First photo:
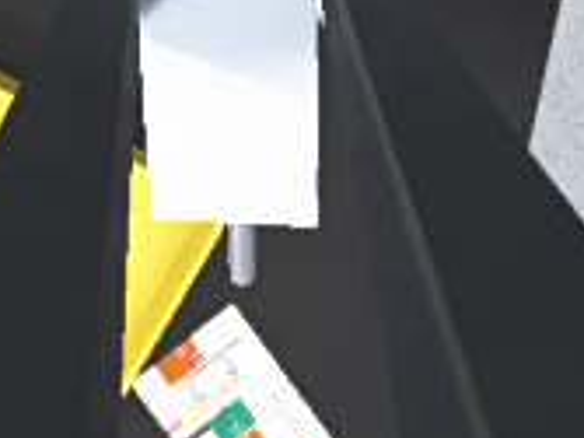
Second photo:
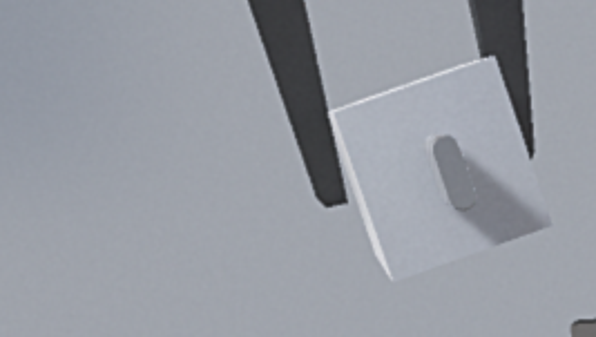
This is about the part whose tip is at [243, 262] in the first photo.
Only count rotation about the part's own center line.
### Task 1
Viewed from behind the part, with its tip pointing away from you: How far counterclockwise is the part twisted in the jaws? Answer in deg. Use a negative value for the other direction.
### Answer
-7
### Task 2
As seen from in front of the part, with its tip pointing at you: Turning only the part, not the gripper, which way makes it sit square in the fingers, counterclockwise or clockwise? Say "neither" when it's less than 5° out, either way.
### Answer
Clockwise
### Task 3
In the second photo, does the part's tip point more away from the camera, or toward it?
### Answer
Toward
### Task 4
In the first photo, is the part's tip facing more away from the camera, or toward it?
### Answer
Away
